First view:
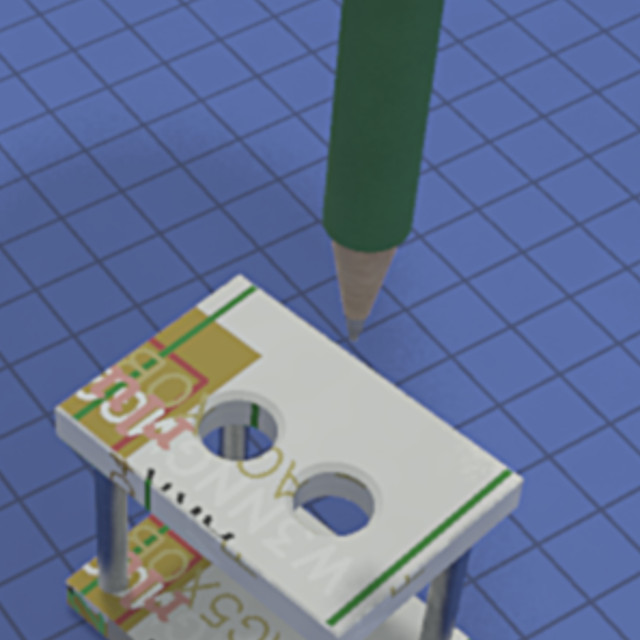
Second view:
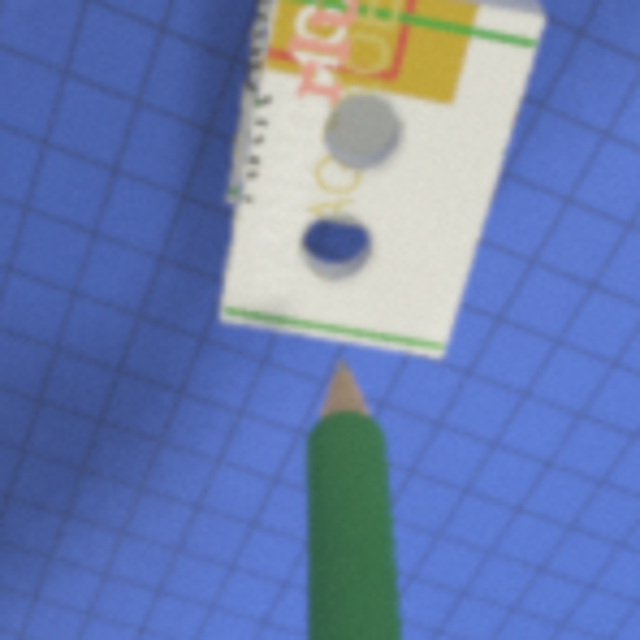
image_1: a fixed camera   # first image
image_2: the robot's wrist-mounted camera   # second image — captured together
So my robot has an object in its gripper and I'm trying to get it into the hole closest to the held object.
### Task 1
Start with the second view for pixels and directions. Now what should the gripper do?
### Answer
It's lined up and straight, so guide it straight in.
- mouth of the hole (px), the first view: (334, 499)
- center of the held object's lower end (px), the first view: (353, 338)
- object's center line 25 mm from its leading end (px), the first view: (370, 193)
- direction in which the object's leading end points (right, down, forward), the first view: [0.02, 0.60, 0.80]
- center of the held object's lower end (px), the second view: (341, 361)
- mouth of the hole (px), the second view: (336, 250)
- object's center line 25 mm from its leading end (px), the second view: (346, 464)
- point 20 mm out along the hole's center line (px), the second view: (339, 314)
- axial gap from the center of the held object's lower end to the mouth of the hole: 33.3 mm
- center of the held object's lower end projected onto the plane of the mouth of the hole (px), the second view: (336, 250)
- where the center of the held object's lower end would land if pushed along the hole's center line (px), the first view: (334, 499)
